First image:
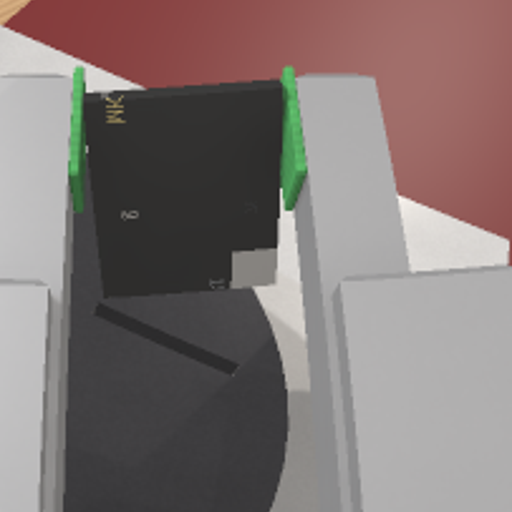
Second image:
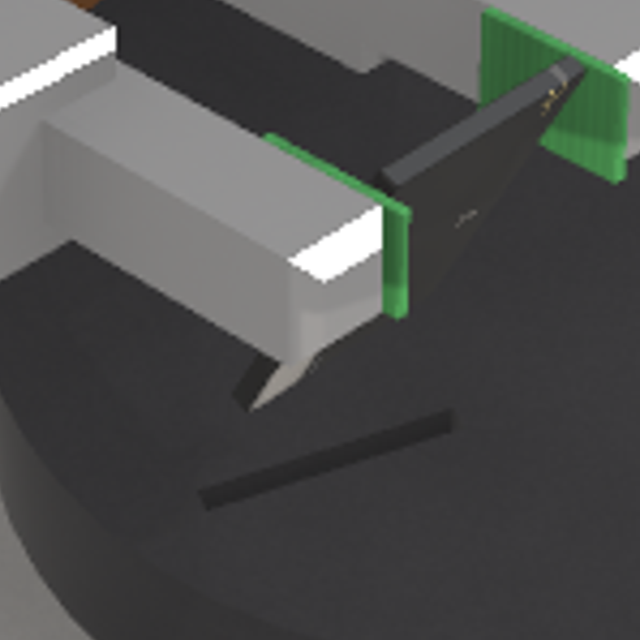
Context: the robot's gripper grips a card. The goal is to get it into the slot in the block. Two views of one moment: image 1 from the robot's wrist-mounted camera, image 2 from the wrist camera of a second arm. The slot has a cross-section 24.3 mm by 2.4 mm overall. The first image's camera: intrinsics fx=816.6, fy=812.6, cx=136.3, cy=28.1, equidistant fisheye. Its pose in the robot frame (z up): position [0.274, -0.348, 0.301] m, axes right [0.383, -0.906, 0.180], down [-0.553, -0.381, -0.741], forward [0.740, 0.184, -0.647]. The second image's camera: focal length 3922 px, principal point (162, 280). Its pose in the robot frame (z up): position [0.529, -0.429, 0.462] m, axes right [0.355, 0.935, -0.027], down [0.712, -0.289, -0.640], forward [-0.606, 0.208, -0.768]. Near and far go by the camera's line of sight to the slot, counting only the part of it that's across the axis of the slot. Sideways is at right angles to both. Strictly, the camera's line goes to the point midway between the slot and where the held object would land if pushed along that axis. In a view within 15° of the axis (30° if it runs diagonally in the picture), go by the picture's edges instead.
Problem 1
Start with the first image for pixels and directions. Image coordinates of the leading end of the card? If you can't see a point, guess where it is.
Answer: (189, 288)
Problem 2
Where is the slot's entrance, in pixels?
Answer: (165, 339)
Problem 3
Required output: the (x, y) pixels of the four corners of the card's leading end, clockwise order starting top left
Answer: (103, 289), (273, 275), (275, 285), (103, 299)
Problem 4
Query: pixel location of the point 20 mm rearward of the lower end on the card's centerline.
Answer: (185, 172)
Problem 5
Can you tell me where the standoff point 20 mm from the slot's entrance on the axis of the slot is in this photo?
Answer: (195, 274)
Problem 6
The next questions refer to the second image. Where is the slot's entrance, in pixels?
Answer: (331, 459)
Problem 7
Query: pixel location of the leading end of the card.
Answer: (332, 344)
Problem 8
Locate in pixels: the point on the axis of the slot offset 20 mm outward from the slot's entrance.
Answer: (332, 314)
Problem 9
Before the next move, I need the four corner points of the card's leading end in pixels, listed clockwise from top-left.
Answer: (229, 396), (415, 277), (431, 294), (246, 415)
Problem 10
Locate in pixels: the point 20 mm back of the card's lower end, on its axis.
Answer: (426, 207)
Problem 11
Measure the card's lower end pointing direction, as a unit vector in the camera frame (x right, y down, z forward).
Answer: [-0.34, 0.56, 0.75]
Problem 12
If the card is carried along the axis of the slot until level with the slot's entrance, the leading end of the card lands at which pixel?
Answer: (331, 460)
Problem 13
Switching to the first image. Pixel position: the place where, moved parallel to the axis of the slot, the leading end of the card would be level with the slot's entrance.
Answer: (165, 339)
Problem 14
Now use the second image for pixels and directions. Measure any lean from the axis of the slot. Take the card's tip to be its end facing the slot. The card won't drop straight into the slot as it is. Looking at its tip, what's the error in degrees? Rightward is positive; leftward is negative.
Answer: -21.6°
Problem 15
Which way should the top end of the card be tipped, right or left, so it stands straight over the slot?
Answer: It should be tipped left.
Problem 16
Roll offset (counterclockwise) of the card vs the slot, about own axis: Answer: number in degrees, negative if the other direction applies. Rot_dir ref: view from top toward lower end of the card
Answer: 23.8
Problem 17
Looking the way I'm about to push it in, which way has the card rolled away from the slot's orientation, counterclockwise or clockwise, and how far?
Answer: Counterclockwise, 23.8°.
